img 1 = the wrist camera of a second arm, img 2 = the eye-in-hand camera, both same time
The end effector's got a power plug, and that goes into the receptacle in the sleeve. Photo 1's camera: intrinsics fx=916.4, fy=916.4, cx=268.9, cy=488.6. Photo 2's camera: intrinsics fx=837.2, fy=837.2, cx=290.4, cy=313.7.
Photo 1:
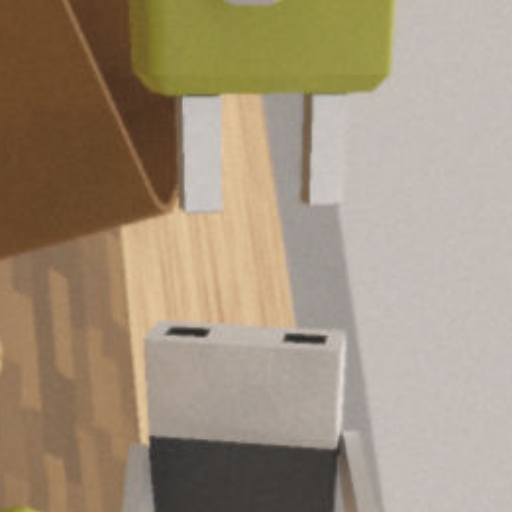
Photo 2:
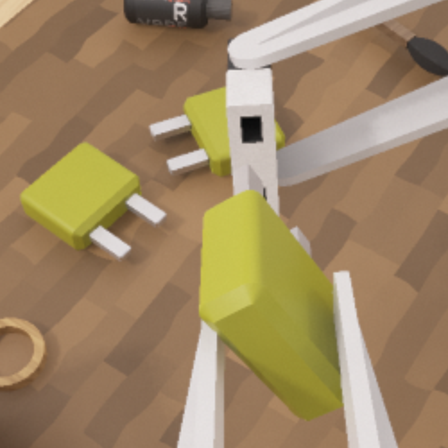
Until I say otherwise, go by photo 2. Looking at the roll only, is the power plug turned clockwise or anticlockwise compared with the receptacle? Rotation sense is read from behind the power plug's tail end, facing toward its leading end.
Anticlockwise
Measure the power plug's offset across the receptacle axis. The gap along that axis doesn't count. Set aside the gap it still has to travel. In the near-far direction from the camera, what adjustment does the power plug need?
Move it farther from the camera.
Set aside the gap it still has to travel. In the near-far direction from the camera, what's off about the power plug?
It's too near the camera.
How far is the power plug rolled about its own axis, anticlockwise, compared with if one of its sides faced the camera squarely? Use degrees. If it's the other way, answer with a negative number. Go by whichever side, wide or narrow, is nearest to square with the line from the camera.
30
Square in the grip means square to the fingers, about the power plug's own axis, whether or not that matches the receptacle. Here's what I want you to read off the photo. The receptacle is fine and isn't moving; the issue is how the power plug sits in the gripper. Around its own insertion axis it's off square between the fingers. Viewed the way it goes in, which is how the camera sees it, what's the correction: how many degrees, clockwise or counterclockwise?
30 degrees clockwise
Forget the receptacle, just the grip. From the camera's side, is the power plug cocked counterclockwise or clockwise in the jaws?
counterclockwise
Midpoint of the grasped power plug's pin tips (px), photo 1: (262, 208)
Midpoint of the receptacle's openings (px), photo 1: (246, 335)
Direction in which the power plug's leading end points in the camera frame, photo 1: [-0.02, 0.89, 0.46]
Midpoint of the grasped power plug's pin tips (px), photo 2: (273, 207)
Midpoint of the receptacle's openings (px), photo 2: (254, 165)
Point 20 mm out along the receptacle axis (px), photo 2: (255, 210)
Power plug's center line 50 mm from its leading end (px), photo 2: (281, 354)
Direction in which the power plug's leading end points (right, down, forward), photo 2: [-0.05, -0.68, 0.73]
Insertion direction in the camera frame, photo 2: [-0.05, -0.68, 0.73]
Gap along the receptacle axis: 24 mm
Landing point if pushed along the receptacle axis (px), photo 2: (270, 154)
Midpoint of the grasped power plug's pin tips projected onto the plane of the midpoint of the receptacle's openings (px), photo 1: (260, 343)
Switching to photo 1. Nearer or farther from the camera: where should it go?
farther
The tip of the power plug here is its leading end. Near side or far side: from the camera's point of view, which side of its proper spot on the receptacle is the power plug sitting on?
Near side
